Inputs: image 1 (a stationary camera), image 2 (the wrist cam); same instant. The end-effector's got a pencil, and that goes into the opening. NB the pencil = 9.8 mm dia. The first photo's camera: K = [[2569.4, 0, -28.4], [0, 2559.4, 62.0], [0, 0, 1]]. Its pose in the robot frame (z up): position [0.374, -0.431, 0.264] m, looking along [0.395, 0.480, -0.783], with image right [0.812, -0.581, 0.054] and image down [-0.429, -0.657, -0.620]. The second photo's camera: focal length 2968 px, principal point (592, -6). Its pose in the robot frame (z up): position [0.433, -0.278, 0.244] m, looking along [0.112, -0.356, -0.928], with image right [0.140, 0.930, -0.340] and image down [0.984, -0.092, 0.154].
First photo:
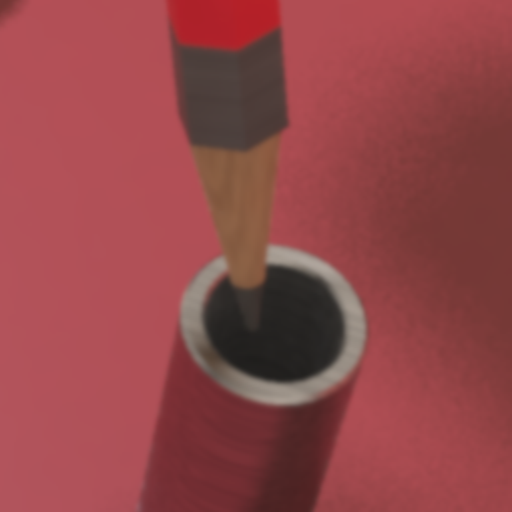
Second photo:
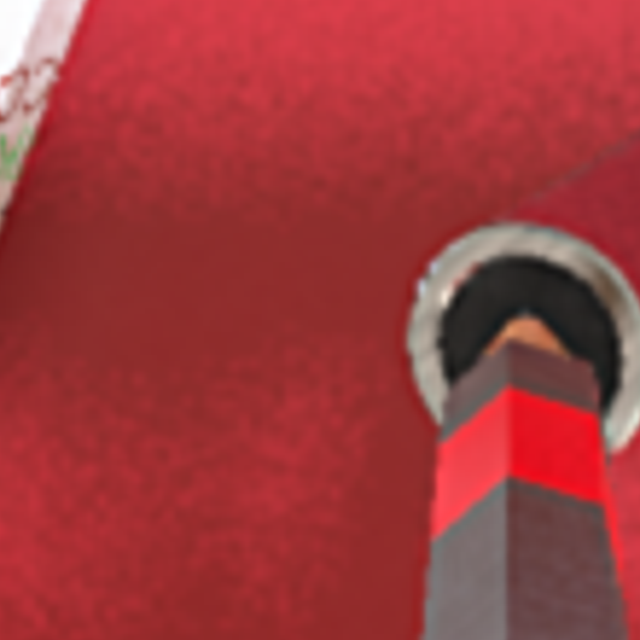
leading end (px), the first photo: (252, 327)
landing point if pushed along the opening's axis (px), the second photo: (527, 317)
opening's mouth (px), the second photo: (526, 353)
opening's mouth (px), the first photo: (275, 319)
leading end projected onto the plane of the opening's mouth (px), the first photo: (251, 329)
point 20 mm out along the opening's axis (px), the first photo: (310, 190)
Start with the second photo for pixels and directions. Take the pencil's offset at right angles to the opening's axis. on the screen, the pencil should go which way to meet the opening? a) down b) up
a
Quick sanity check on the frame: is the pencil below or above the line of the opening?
Above
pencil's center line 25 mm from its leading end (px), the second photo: (526, 432)
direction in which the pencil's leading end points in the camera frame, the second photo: [-0.03, -0.15, 0.99]
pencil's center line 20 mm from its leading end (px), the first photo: (235, 144)
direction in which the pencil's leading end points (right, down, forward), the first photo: [0.13, 0.83, 0.54]
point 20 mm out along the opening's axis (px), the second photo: (402, 445)
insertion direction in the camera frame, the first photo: [-0.05, 0.62, 0.78]
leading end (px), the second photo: (525, 318)
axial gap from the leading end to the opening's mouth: 0.3 mm
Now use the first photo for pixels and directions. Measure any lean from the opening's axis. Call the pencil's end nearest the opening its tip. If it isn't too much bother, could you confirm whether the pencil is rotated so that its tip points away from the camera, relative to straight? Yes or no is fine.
No
